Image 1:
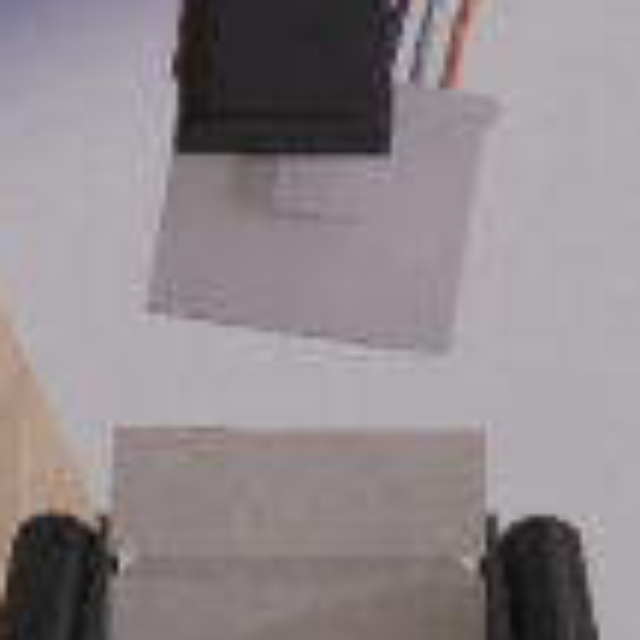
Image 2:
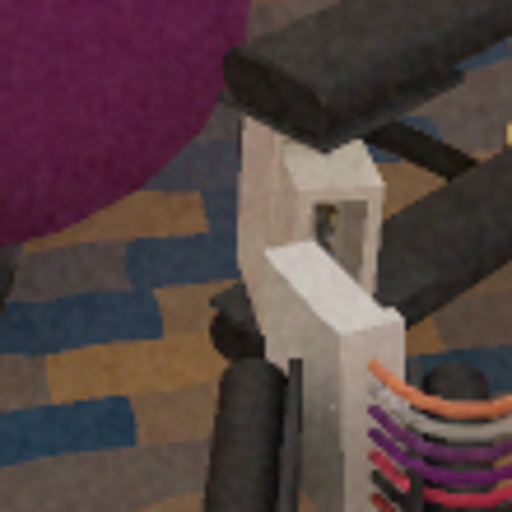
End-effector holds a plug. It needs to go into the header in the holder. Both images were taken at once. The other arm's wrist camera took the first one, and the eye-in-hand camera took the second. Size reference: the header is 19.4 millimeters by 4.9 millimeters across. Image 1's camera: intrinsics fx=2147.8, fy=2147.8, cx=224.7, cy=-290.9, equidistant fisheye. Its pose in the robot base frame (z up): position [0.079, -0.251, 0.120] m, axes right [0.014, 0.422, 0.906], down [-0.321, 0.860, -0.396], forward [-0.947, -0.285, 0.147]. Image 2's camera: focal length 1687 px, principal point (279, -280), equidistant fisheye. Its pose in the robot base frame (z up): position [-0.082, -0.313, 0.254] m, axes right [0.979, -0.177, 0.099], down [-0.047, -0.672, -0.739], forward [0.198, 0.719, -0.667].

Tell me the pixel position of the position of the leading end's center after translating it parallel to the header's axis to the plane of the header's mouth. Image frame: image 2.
(275, 301)
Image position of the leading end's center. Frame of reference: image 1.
(295, 331)
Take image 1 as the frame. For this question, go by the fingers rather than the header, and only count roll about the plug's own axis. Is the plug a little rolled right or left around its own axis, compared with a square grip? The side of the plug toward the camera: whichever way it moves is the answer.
right
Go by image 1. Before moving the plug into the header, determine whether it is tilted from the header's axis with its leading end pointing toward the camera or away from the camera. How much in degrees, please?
10° away
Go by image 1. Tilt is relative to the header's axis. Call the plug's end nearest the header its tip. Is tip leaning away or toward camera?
away
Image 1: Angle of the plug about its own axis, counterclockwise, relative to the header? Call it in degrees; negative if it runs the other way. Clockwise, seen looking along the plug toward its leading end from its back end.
3
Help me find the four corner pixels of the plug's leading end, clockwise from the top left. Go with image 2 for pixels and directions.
(260, 249), (312, 238), (318, 432), (269, 444)
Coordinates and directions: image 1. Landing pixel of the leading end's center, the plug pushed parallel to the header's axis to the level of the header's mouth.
(294, 428)
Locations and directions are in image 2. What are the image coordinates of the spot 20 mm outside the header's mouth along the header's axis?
(391, 442)
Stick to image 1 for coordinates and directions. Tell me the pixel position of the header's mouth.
(299, 429)
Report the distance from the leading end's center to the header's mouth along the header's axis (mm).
6.2
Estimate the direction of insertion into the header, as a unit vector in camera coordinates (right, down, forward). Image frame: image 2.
[-0.20, -0.28, 0.94]
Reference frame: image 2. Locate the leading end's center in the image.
(290, 344)
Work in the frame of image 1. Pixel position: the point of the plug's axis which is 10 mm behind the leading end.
(320, 176)
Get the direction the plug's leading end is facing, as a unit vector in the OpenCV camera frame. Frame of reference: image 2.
[-0.37, -0.13, 0.92]
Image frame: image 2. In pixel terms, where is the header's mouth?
(331, 294)
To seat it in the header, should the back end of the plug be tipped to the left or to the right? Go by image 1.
left
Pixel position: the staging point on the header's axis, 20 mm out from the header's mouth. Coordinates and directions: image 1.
(302, 105)
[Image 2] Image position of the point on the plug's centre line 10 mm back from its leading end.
(338, 402)
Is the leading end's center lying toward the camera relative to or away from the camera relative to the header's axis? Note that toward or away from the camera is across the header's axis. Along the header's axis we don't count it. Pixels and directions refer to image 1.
away
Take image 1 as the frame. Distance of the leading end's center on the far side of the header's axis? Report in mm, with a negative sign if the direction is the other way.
5.0
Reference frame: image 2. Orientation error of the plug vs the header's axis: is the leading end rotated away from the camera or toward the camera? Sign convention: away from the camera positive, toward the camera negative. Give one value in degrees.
5
